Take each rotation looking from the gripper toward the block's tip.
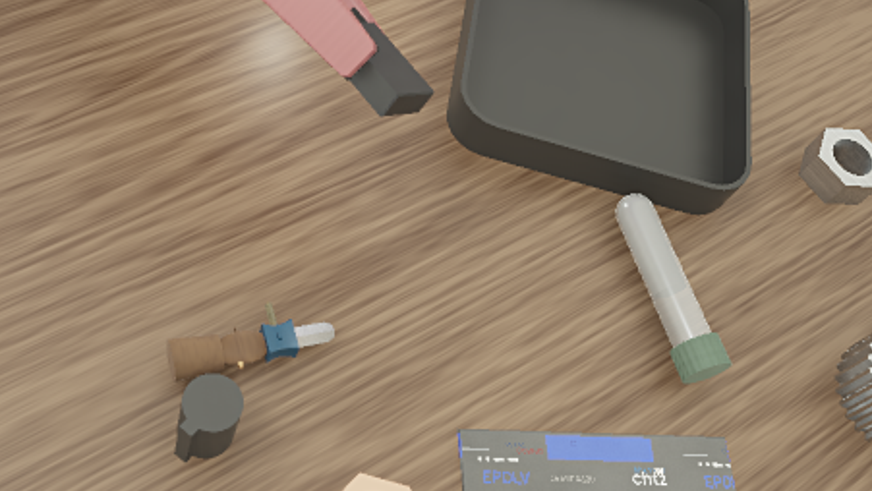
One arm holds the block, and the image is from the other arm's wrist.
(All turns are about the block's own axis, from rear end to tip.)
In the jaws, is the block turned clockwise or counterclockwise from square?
clockwise
